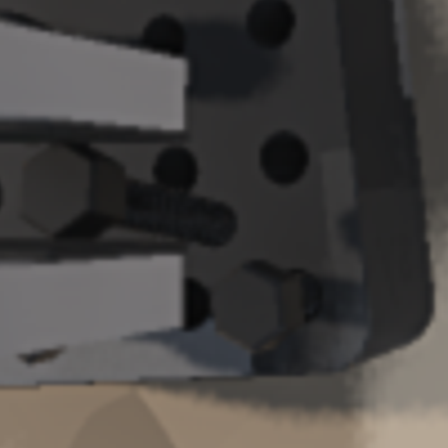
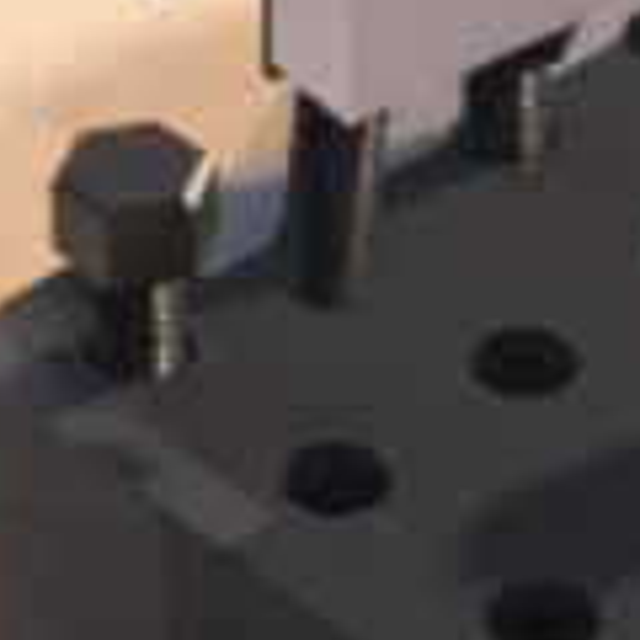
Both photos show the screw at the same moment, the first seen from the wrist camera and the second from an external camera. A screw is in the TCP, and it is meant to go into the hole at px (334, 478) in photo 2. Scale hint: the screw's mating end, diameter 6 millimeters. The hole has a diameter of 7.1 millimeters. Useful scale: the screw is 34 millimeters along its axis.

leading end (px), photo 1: (217, 224)
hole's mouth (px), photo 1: (284, 158)
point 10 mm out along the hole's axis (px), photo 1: (247, 158)
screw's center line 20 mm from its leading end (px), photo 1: (129, 204)
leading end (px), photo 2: (322, 277)
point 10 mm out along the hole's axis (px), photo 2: (331, 346)
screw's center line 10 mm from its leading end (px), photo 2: (335, 159)
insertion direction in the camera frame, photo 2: [0.05, 0.90, 0.42]
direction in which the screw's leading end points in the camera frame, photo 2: [-0.05, 0.84, 0.54]
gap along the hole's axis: 7.5 mm
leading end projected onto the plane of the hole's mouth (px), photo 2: (325, 374)
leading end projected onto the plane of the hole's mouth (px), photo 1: (245, 222)
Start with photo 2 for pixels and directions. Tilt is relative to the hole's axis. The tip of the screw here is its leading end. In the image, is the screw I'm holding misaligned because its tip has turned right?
No
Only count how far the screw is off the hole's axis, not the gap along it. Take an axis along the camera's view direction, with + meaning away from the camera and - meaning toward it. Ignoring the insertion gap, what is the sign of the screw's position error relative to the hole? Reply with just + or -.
+
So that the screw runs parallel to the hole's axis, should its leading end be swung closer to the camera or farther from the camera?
closer
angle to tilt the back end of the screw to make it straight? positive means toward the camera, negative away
-7°
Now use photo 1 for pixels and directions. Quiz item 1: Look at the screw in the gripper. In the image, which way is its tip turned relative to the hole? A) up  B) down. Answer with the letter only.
B
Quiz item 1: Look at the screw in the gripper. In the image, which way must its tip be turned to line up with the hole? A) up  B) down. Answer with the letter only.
A
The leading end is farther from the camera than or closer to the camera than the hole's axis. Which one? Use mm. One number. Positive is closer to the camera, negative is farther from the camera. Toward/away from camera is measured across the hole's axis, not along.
-6.0
